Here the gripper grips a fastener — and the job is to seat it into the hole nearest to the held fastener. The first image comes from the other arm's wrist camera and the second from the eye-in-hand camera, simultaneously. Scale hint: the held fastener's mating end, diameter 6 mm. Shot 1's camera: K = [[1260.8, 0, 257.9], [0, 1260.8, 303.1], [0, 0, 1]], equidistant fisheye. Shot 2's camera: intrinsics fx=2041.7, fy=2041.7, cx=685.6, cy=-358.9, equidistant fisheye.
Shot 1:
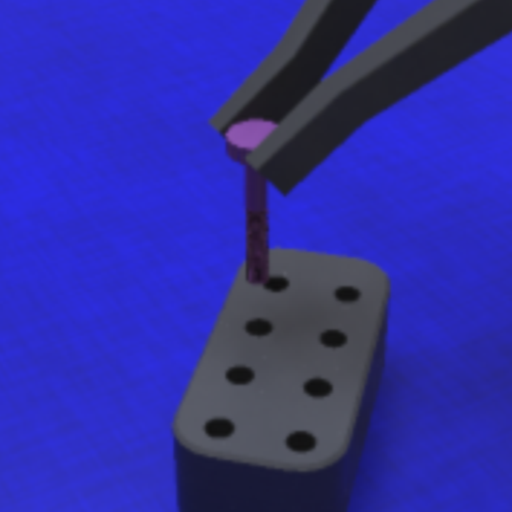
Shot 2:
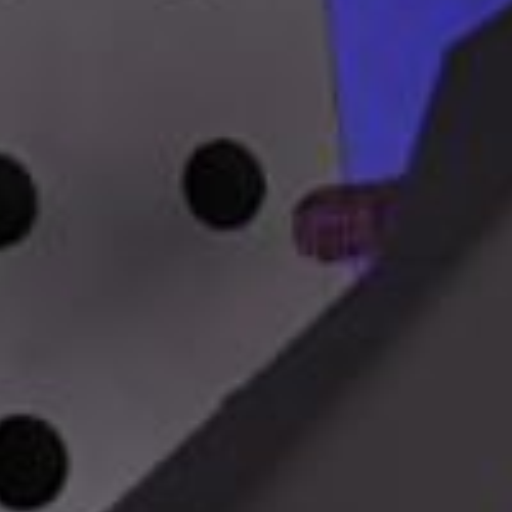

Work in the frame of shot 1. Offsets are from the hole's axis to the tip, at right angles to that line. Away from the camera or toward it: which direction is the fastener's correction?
Toward the camera.
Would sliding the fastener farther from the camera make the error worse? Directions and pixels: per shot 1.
Yes
